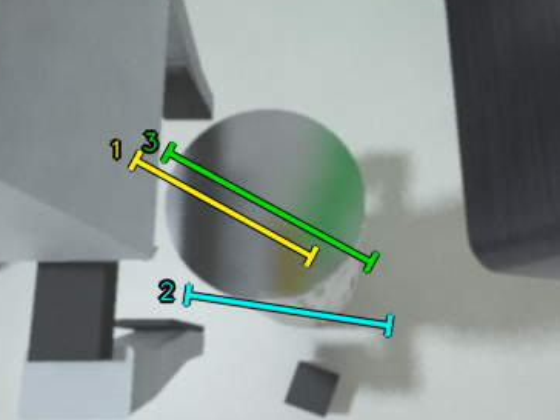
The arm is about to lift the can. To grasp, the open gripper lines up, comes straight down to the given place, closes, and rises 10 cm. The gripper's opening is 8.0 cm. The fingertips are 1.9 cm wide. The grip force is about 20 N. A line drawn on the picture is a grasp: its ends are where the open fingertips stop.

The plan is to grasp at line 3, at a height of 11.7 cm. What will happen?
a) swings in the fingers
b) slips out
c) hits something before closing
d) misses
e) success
e
